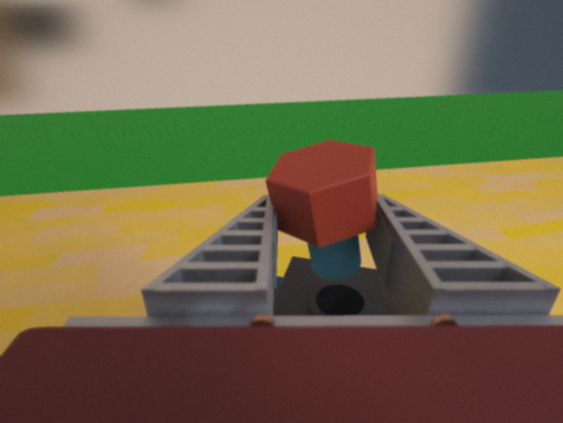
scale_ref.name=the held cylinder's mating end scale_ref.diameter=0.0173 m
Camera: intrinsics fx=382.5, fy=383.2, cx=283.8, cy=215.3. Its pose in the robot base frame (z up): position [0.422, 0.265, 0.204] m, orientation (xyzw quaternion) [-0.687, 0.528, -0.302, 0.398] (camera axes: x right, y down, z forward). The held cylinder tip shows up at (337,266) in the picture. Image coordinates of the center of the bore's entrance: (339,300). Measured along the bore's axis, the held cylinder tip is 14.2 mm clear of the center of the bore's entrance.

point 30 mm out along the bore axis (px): (346,231)
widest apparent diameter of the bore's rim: 49 px
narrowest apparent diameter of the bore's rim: 33 px
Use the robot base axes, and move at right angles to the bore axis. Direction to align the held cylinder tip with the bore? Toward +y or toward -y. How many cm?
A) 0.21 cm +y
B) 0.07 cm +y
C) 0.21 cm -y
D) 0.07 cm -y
C
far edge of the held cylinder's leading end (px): (337,254)
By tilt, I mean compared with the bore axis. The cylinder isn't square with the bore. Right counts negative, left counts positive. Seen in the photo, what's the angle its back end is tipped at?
10.3°
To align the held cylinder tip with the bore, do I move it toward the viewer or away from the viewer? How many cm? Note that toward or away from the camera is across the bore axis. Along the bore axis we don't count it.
toward, 0.12 cm
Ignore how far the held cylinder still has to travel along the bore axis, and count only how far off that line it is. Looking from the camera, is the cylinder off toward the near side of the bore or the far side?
Far side
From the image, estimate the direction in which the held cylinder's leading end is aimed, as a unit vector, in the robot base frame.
[0.09, -0.17, -0.98]
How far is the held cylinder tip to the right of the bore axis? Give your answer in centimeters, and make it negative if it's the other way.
-0.20
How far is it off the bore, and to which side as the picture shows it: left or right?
2.0 mm to the left
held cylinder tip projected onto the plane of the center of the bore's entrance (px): (334,297)
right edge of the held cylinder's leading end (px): (356,266)
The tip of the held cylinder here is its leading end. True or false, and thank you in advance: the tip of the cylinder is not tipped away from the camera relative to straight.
False
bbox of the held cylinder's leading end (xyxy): [318, 254, 356, 279]
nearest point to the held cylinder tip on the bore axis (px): (342,269)
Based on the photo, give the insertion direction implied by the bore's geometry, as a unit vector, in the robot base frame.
[0.00, 0.00, -1.00]
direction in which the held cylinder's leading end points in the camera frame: [0.19, 0.83, 0.53]
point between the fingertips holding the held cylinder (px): (322,216)
